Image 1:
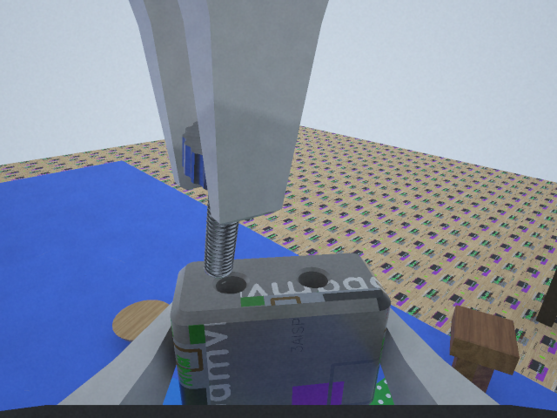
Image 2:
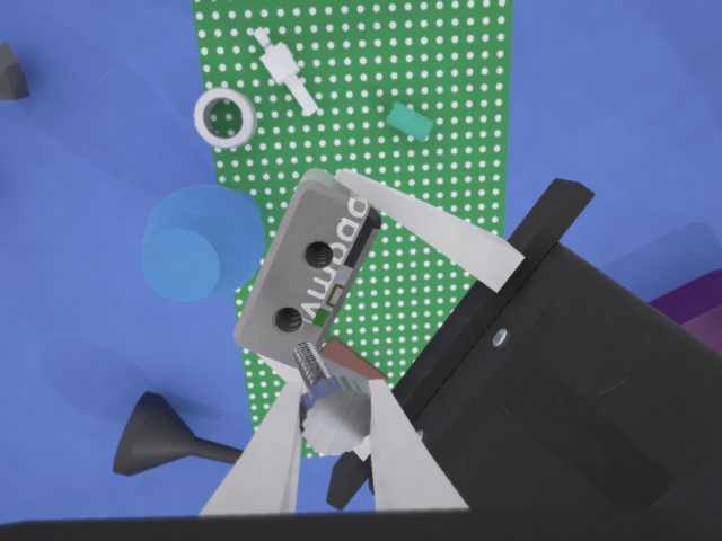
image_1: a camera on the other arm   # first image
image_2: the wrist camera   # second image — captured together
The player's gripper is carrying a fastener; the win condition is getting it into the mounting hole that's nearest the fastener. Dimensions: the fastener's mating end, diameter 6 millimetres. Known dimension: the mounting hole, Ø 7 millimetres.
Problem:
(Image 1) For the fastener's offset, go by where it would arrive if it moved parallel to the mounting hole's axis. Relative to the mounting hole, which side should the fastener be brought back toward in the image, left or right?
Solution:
Right

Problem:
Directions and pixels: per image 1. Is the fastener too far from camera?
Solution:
No

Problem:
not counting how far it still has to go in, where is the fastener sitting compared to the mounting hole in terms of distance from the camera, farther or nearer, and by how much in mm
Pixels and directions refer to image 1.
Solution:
nearer, 5.9 mm

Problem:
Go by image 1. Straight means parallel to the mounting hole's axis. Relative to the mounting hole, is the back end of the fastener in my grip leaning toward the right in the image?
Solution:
Yes

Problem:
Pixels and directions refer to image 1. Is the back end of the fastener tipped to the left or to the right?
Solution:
right

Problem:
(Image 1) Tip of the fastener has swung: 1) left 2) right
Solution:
1

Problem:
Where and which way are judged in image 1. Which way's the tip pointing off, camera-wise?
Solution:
Away from the camera.
